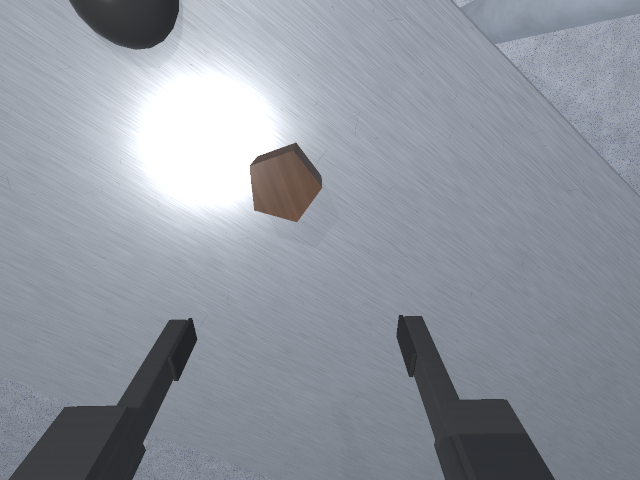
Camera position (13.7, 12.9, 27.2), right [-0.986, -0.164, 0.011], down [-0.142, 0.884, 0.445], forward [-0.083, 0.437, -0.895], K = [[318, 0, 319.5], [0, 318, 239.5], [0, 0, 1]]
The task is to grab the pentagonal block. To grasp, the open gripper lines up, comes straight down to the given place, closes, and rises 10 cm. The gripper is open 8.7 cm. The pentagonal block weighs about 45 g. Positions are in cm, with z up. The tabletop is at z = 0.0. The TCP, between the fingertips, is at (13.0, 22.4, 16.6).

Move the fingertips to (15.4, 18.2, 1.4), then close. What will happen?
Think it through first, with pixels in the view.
Open fingertips: (229, 152) and (339, 150)
Their height above the table: 1.4 cm
Way in: clear.
The fingers overlap it by 2.1 cm from their tips.
They meet a corner or a slope.
That's too steep for friction to hold.
Answer: It slips out as the fingers close.
